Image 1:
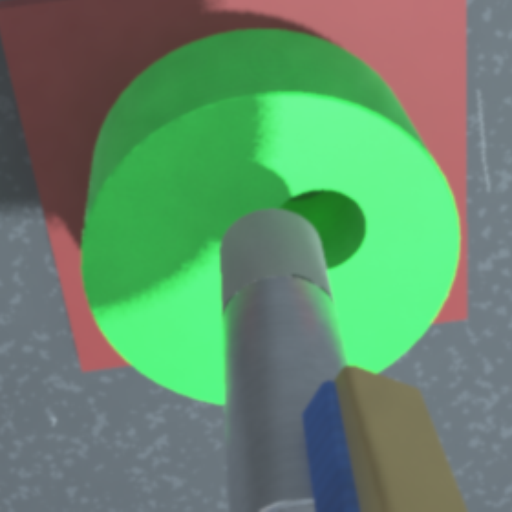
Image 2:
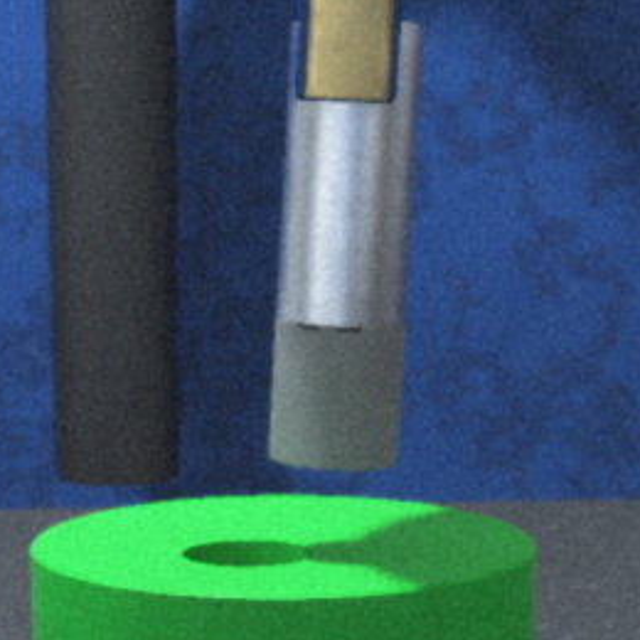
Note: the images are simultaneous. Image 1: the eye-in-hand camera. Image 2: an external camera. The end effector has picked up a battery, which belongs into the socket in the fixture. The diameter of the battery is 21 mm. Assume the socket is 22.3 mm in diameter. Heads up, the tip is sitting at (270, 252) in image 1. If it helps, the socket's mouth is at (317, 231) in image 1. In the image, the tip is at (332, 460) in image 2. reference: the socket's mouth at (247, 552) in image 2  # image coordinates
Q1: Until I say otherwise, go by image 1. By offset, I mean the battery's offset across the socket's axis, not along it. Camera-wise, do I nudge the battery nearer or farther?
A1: farther
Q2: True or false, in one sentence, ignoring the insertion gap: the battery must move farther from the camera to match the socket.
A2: True, it must move farther from the camera.
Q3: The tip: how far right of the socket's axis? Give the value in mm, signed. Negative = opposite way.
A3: -11.0
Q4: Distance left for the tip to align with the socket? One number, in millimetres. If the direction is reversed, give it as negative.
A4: -11.0
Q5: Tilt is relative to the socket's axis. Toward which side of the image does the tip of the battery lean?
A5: Right
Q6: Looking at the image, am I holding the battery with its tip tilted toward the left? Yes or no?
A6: No
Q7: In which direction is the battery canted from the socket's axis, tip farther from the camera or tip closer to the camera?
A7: Farther
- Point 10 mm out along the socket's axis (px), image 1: (325, 258)
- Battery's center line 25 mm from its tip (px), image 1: (280, 331)
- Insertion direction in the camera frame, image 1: [-0.05, -0.40, 0.91]
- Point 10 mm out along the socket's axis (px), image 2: (246, 494)
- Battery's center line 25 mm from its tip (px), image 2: (341, 309)
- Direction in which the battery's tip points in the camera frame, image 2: [-0.04, 0.98, 0.17]
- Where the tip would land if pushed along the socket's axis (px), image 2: (332, 552)
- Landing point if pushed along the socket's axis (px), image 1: (261, 210)
